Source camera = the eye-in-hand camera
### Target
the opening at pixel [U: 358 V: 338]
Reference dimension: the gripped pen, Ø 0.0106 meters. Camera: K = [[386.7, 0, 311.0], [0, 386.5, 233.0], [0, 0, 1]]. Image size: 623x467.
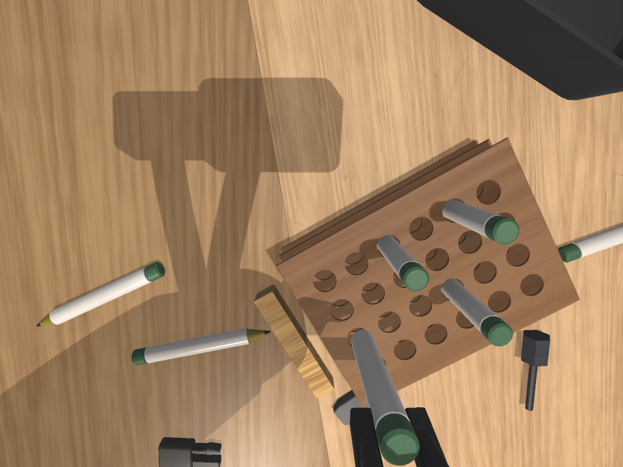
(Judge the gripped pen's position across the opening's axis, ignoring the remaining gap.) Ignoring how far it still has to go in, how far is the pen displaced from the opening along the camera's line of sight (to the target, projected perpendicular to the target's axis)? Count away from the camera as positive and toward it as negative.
-17 mm

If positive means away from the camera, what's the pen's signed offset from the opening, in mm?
-17 mm

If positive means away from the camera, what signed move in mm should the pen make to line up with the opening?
+17 mm

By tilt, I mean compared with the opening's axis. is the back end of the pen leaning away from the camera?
no

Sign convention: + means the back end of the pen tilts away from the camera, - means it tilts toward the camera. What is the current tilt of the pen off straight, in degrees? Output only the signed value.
-7
